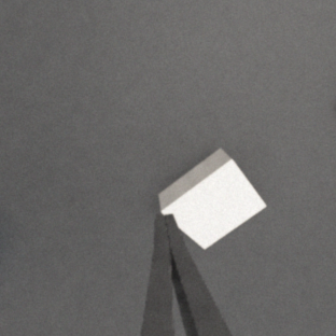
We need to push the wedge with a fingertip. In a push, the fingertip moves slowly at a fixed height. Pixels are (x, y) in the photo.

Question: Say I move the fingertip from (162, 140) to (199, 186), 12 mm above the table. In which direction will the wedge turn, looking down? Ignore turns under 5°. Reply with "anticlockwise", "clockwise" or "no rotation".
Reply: no rotation
